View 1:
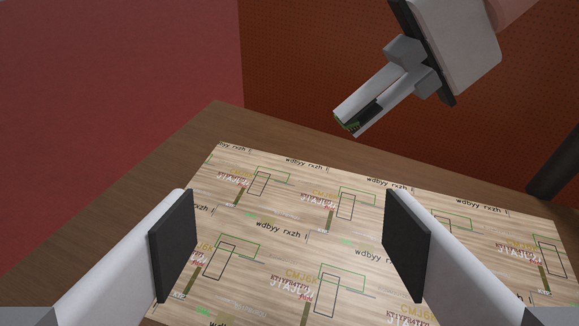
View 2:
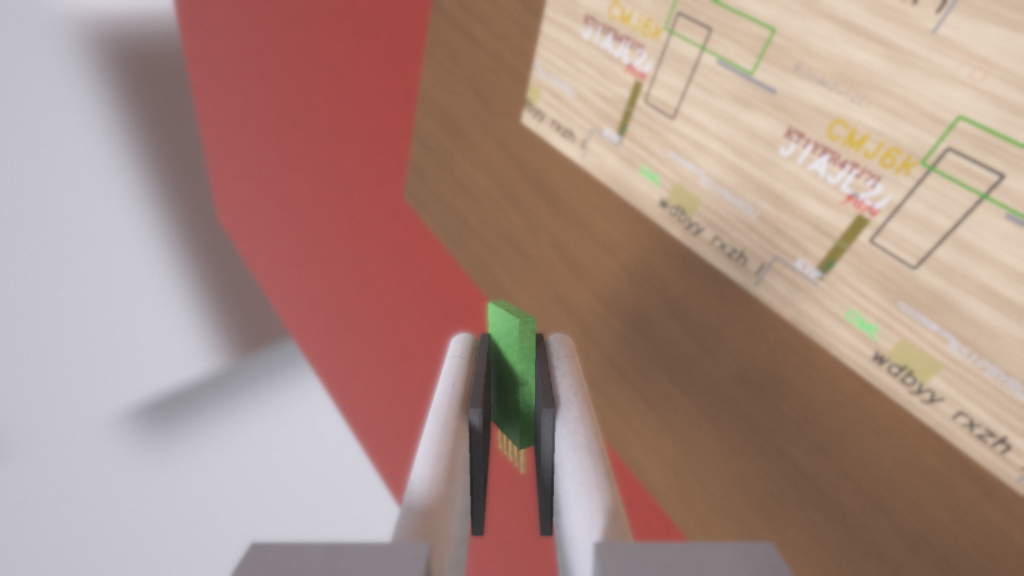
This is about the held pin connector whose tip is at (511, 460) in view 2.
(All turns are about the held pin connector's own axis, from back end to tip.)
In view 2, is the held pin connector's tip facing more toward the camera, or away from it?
away
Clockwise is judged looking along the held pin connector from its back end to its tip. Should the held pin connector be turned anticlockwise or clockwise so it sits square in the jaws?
clockwise
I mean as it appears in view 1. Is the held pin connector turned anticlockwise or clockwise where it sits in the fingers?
clockwise
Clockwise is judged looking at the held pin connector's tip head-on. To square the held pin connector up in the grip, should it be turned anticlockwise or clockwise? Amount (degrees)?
anticlockwise, 27°
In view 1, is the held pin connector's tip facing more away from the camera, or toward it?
toward
